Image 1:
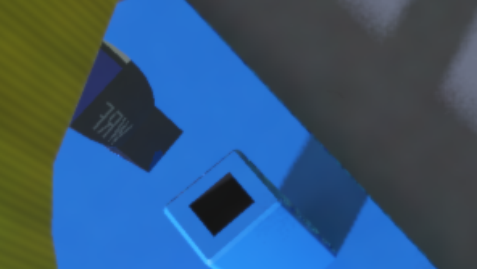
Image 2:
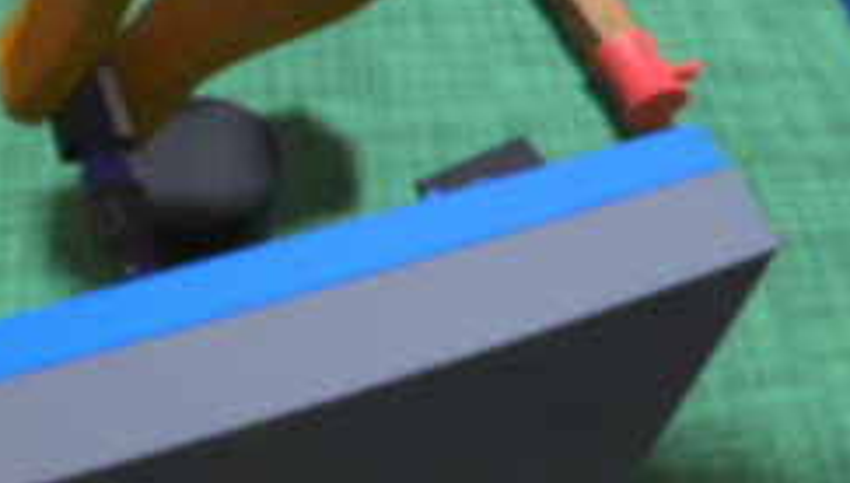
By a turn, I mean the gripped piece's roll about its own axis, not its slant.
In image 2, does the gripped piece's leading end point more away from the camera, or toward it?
toward

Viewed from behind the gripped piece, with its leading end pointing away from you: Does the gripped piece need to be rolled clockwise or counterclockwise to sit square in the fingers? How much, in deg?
25.6° counterclockwise
